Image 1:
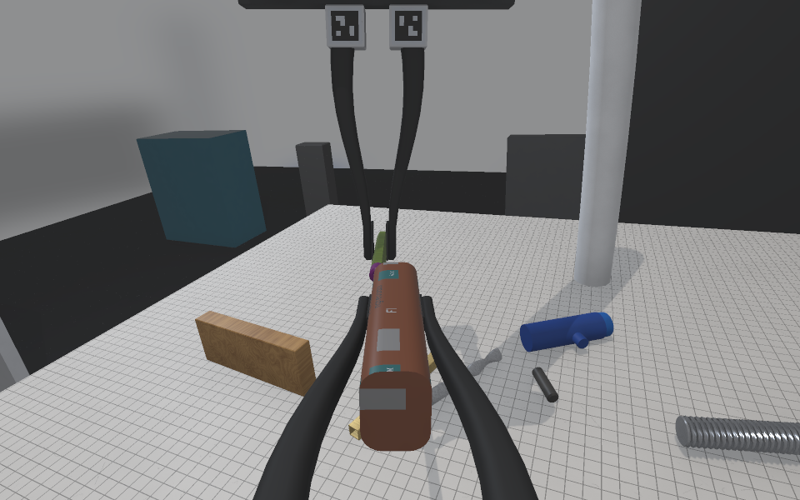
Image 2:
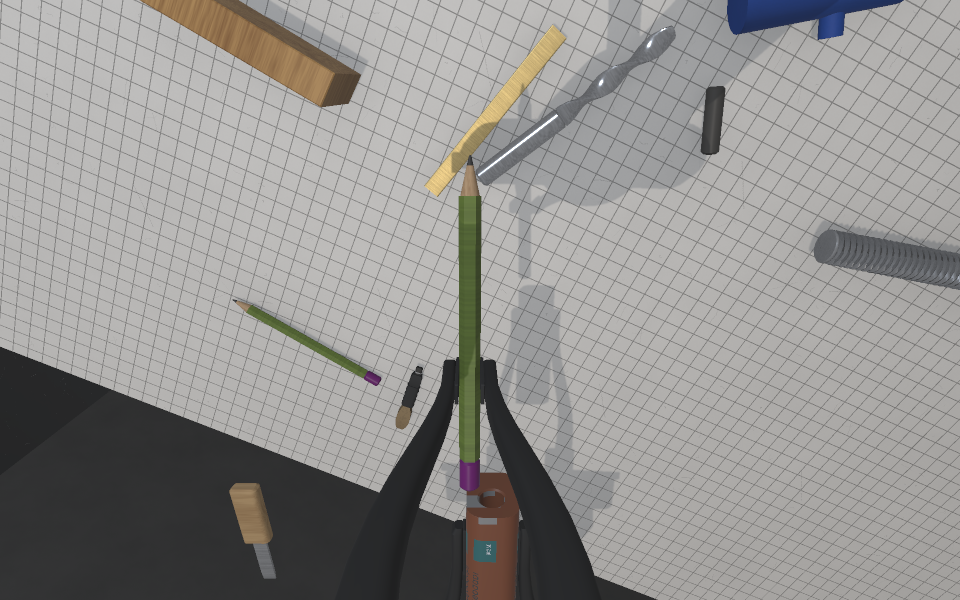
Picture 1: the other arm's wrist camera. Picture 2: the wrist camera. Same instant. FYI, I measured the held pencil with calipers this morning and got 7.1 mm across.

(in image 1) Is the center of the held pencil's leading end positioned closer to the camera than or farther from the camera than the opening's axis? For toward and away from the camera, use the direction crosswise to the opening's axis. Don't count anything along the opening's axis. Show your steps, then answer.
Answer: Image 1: leading end at x=377, y=275, opening at x=395, y=284
Image 2: leading end at x=469, y=487, opening at x=492, y=497
Let g be the gap along the axis, d the offset away from image 1's camera, and s the offset to the right in image 1
s ≈ -8.0 mm
In image 1 it looks 3.6 mm out along the axis: 0.39 g - 0.92 d - 0.05 s = 3.6
In image 2 it looks 3.2 mm out along the axis: 0.78 g + 0.62 d + 0.07 s = 3.2
Solving: g = 5.7 mm, d = -1.1 mm
Final answer: closer

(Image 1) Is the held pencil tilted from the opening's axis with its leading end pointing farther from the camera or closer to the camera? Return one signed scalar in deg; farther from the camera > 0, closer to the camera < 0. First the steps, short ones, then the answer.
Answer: Leading end at x=377, y=275
50 mm back along its center line: x=380, y=251
If it were straight, that would be at x=380, y=242
The difference has a component of 9.3 px farther from the camera
At about 1.73 px/mm, that's 9.3 / 1.73 = 5.4 mm
Its tail end leans asin(5.4 / 50) = 6° that way, so its leading end points closer to the camera
Final answer: -6

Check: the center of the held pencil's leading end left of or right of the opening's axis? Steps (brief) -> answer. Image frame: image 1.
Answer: Leading end at x=377, y=275, opening at x=395, y=284
Gap along the axis ≈ 5.7 mm
Pushed straight in, it lands at x=376, y=280
Its miss has a component of 18.8 px left
Scale that way ≈ 2.34 px/mm
Offset = 18.8 / 2.34 = 8.0 mm
Final answer: left
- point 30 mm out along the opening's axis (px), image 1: x=395, y=260
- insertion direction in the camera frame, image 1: [0.00, 0.32, -0.95]
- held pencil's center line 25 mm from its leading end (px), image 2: x=469, y=420
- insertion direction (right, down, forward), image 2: [-0.01, 0.95, 0.31]
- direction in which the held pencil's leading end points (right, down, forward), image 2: [0.00, 0.98, 0.21]
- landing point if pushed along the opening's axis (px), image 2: x=469, y=500

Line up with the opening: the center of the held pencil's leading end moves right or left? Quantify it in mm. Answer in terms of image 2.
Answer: 7.9 mm right
